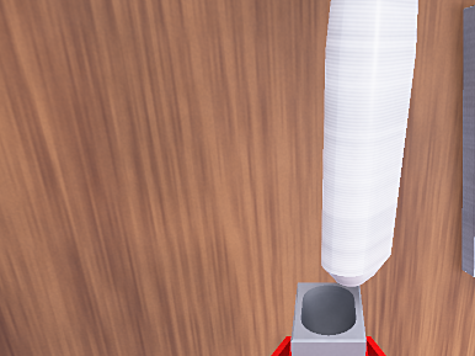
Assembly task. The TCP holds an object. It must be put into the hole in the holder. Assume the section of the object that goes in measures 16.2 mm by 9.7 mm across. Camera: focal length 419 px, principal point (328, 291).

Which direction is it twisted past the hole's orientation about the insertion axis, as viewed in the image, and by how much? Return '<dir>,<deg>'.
clockwise,37.6
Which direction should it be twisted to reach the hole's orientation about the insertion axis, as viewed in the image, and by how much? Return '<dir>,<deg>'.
counterclockwise,37.6
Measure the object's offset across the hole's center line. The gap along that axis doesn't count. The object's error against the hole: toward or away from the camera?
Away
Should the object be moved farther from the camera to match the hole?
No
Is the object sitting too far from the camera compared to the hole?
Yes
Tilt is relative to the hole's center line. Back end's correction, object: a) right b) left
b
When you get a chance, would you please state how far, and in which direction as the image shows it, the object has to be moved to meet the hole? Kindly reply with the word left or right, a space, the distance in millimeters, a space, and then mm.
left 5.3 mm
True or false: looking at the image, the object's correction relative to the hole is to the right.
False
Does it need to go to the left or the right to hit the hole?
left
